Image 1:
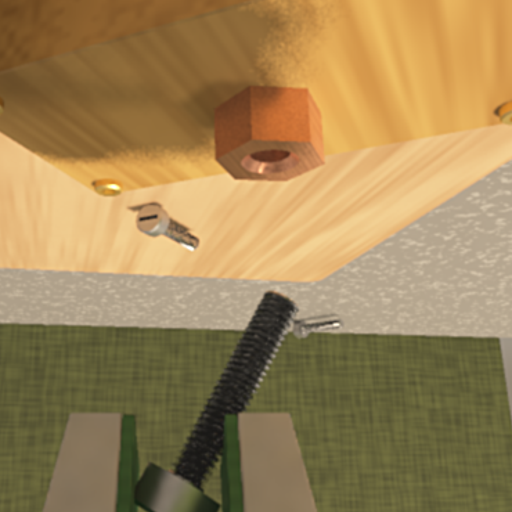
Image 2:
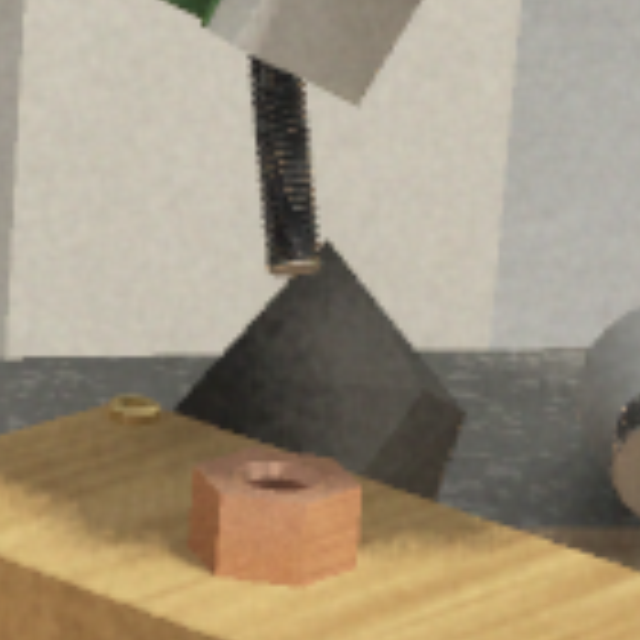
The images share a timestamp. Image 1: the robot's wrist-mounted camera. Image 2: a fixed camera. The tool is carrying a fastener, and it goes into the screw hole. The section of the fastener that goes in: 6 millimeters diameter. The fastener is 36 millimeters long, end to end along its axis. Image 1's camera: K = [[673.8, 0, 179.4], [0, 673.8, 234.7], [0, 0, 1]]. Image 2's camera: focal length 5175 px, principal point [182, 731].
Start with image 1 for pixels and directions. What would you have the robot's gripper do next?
Tilt the fastener's rear end 29° right and 9° away from the camera, pivoting on its tip. Move the fastener 0.9 mm left. Then push it straight in.
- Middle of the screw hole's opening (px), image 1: [270, 162]
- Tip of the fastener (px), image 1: [282, 300]
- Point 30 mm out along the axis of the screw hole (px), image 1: [278, 347]
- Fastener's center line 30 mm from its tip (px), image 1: [185, 482]
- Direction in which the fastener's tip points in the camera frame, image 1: [0.50, -0.81, 0.32]
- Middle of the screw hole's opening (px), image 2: [277, 475]
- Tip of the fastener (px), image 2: [294, 270]
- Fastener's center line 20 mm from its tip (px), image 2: [277, 82]
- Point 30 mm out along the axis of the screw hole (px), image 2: [298, 201]
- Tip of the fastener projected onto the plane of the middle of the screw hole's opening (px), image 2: [279, 478]
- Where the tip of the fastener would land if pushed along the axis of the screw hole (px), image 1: [275, 162]
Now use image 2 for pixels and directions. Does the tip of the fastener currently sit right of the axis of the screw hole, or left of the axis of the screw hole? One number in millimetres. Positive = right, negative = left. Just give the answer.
0.2
